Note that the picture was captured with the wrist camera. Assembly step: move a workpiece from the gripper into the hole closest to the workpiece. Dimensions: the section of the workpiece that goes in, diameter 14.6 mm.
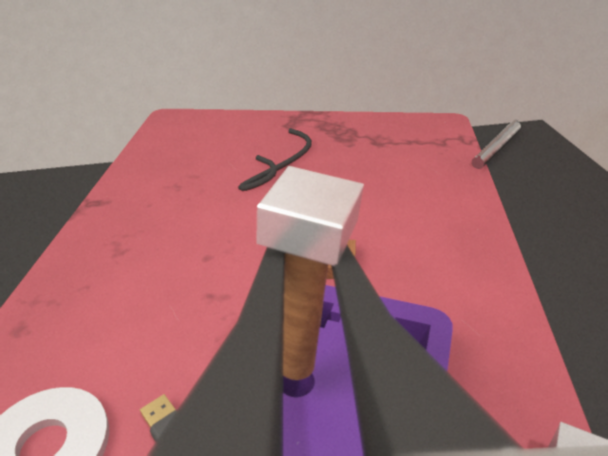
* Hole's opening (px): (296, 381)
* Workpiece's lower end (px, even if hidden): (295, 367)
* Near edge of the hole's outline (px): (297, 397)
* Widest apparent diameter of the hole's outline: 37 px
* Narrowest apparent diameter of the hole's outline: 31 px
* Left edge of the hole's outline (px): (278, 382)
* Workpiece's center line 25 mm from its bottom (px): (300, 323)
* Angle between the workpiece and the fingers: 71.8 degrees
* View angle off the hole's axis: 35.9 degrees
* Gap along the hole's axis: 13 mm
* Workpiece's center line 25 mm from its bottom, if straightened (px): (293, 323)
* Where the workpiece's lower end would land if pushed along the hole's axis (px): (296, 388)

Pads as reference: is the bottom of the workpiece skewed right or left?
Left

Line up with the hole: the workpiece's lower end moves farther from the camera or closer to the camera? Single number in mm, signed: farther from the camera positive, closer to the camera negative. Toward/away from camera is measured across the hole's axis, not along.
+3

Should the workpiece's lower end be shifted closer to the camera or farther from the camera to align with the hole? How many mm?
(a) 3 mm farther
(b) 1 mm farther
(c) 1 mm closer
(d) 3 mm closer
a
